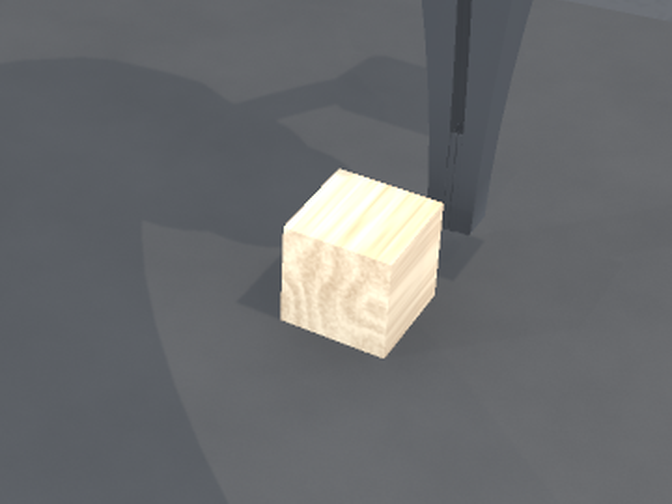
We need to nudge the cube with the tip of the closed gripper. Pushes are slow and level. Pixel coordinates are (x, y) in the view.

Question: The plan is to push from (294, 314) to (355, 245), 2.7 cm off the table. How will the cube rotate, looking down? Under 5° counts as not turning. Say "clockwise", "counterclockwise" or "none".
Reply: none
